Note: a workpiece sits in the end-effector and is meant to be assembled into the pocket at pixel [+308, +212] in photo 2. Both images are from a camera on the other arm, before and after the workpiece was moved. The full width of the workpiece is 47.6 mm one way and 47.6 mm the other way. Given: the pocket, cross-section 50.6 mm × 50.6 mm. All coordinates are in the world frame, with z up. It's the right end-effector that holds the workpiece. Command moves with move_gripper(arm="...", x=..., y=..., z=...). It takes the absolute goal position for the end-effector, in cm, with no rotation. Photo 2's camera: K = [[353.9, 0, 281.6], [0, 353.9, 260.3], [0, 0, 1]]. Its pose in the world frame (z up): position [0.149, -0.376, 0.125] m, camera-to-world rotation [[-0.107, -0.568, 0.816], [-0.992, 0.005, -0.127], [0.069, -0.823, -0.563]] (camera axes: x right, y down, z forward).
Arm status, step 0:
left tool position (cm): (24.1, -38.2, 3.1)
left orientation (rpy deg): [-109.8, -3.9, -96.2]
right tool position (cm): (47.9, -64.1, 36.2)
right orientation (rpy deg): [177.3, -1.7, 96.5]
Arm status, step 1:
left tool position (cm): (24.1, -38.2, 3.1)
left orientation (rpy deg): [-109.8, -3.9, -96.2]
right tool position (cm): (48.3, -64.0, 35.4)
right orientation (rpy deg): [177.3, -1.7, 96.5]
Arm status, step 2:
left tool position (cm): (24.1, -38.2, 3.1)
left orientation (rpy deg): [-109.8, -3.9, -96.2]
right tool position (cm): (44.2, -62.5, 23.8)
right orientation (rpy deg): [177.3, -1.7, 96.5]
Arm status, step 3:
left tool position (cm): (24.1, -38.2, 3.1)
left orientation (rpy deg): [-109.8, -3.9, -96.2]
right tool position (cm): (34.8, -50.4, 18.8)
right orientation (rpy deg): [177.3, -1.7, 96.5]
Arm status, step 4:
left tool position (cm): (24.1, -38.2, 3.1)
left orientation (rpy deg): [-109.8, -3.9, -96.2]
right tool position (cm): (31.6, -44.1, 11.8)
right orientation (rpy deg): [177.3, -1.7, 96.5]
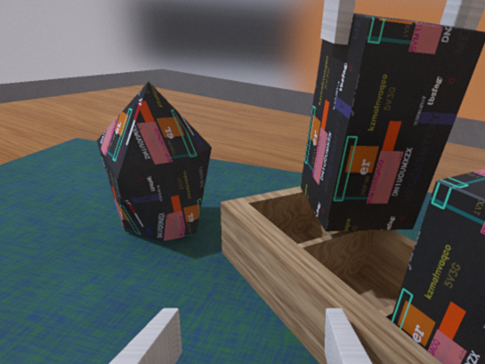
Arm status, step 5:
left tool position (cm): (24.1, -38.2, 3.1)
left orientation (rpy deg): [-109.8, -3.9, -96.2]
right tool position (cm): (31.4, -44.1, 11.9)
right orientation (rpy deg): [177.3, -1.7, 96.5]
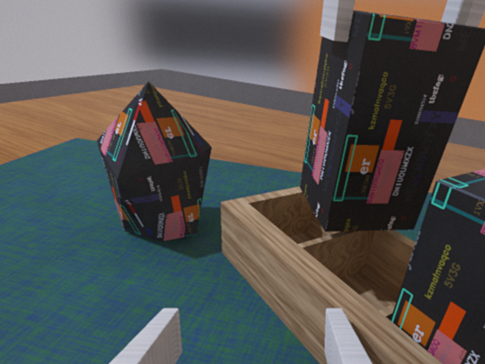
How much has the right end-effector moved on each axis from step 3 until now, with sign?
(-3.4, 6.3, -6.9)
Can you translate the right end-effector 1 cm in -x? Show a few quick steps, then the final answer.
Now at (31.4, -44.1, 11.9)
Move by (-1.0, 0.0, 0.0)
x: 31.4 - 1.0 = 30.4
y: -44.1 + 0.0 = -44.1
z: 11.9 + 0.0 = 11.9
So: move_gripper(arm="right", x=30.4, y=-44.1, z=11.9)
